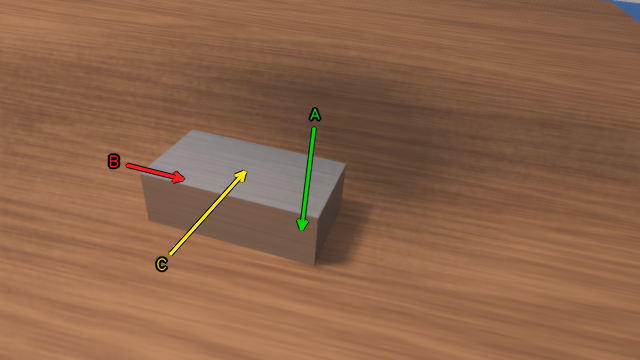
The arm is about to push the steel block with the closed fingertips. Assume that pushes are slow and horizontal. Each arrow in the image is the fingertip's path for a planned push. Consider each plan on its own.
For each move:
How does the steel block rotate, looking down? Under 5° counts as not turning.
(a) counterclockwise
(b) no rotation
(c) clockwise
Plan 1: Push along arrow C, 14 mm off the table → c
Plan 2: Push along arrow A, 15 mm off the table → c
